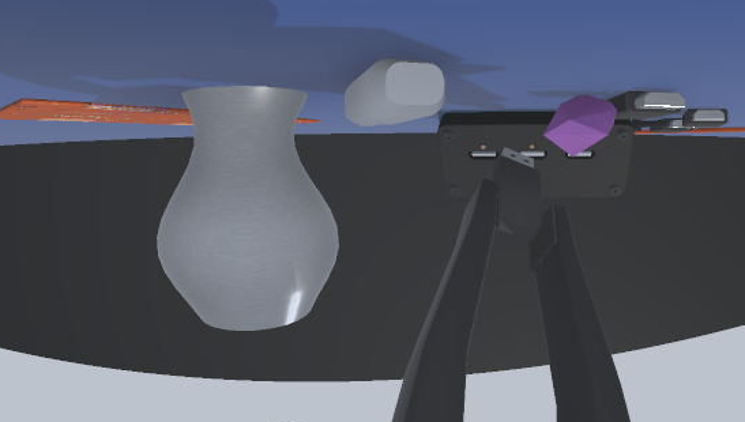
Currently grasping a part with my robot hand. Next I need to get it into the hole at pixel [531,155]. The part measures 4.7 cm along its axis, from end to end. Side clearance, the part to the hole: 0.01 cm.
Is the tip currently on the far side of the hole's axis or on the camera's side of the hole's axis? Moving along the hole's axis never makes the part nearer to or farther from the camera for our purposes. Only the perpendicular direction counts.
camera's side
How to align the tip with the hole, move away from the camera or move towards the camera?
away
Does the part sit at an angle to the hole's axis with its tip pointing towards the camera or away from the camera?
away
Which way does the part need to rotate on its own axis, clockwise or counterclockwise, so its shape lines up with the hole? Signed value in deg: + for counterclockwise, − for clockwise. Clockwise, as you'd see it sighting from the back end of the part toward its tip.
27
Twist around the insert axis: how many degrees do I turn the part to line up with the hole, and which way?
27°, counterclockwise
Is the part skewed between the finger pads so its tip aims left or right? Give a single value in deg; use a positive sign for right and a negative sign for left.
1
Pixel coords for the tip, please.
x=517, y=156
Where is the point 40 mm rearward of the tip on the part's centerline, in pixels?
x=516, y=217
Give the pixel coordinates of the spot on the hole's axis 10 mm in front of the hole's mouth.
x=532, y=168
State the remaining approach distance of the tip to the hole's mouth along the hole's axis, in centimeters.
1.29 cm
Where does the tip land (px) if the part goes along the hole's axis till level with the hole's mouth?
x=517, y=140
